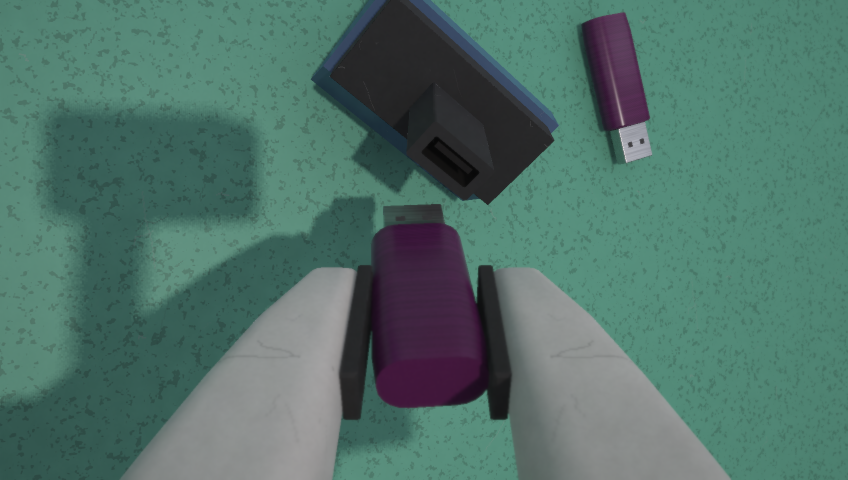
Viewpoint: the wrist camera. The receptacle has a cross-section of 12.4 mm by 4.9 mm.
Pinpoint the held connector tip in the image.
(412, 213)
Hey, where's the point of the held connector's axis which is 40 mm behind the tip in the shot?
(428, 342)
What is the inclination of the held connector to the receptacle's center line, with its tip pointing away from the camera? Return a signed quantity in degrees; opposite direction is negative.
-2
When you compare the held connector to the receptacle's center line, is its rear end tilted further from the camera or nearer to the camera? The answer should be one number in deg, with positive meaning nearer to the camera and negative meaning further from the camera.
-2
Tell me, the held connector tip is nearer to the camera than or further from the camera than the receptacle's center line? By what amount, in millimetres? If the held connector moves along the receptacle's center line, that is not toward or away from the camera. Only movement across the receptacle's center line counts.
Further, 9 mm
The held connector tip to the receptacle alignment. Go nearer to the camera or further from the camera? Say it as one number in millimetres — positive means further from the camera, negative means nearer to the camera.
-9
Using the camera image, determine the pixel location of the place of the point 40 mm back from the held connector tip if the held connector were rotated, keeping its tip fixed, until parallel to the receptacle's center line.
(407, 337)
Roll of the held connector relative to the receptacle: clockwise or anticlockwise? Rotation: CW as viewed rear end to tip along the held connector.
Anticlockwise
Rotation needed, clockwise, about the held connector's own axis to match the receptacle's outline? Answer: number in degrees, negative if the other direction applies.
+41
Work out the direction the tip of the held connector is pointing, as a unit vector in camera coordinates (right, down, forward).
[-0.08, -0.52, 0.85]
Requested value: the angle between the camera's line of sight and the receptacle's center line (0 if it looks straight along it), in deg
23°
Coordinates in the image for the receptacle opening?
(450, 162)
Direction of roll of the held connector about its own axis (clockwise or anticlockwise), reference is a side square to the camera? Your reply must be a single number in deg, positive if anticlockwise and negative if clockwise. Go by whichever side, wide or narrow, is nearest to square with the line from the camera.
-6
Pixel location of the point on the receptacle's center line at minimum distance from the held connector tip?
(451, 174)
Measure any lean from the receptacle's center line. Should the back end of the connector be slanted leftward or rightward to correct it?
It should be slanted leftward.
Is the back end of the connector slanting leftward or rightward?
It slants rightward.
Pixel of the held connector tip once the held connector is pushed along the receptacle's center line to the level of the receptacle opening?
(412, 200)
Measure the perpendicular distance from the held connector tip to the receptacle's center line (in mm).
12 mm
